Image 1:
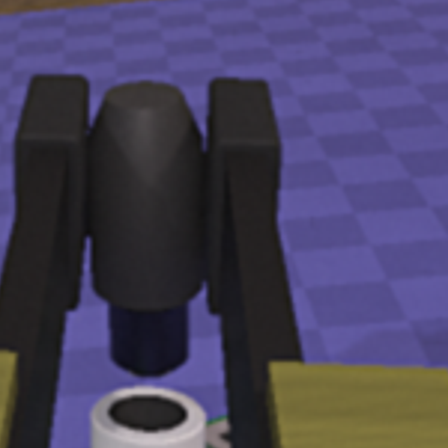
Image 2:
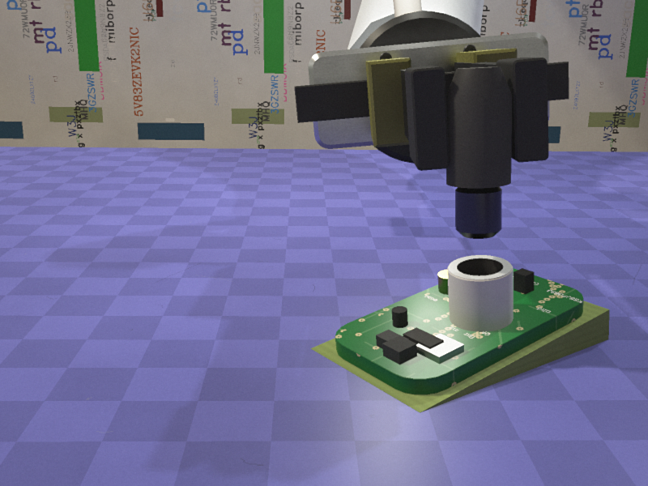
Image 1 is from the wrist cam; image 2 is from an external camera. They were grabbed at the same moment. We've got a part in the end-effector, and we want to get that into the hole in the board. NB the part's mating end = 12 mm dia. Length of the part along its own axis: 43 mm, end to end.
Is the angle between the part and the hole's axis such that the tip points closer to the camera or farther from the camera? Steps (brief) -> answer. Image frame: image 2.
If it were straight, the part would be seen about 69° from end-on
It's seen about 77° from end-on
Its back end leans 77 - 69 = 8° farther from the camera, so its tip points closer to the camera
=> Closer

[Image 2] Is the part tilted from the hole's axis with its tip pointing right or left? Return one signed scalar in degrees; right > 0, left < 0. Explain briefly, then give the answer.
Tip at [478, 235]
30 mm back along its center line: [478, 120]
If it were straight, that would be at [475, 123]
The difference has a component of 2.5 px right
At about 4.04 px/mm, that's 2.5 / 4.04 = 0.6 mm
Its back end leans asin(0.6 / 30) = 1° that way, so its tip points left
=> -1

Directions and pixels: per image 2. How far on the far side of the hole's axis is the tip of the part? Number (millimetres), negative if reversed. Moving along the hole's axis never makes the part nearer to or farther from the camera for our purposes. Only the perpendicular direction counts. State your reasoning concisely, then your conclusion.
Image 2: tip at [478, 235], hole at [479, 266]
Image 1: tip at [149, 363], hole at [148, 413]
Let g be the gap along the axis, d the offset away from image 2's camera, and s the offset to the right in image 2
s ≈ -0.2 mm
In image 2 it looks 8.4 mm out along the axis: 0.92 g + 0.39 d = 8.4
In image 1 it looks 7.3 mm out along the axis: 0.88 g - 0.47 d + 0.07 s = 7.3
Solving: g = 8.8 mm, d = 0.9 mm
=> 0.9
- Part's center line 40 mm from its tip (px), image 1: [143, 116]
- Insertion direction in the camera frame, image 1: [0.00, 0.96, 0.26]
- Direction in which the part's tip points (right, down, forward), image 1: [0.05, 0.93, 0.38]
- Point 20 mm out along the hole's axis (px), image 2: [478, 195]
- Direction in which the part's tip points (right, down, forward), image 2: [0.05, 0.97, 0.23]
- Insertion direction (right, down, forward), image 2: [0.09, 0.93, 0.35]
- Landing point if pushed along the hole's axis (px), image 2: [479, 265]
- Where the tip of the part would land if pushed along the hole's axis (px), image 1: [148, 415]

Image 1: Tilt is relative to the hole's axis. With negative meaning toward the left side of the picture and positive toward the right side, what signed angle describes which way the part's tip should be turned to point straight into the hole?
-2°

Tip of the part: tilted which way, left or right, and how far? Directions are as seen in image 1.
2° to the right
